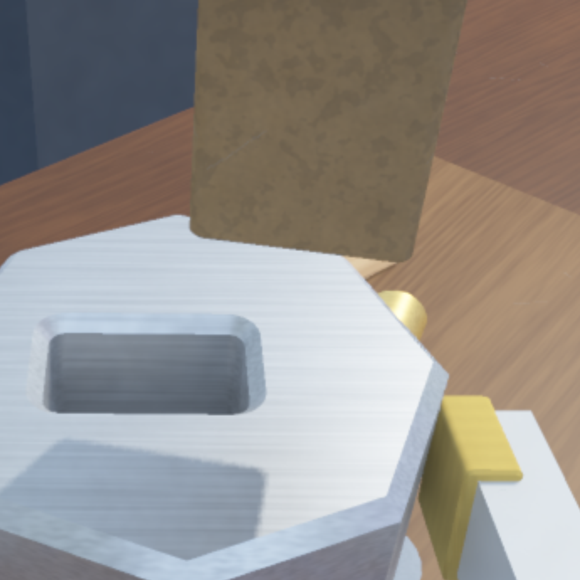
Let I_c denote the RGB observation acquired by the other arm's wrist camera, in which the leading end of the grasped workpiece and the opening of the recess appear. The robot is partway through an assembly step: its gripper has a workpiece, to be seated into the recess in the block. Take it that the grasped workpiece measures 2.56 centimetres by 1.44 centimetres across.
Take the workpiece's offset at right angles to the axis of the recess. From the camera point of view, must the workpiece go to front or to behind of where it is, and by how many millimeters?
To front, 1.8 mm
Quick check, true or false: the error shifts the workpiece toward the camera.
False
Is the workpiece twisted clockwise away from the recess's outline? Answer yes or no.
Yes
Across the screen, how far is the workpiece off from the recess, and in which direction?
18.4 mm to the right
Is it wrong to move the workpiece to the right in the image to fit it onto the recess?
Yes
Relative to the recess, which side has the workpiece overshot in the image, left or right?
Right
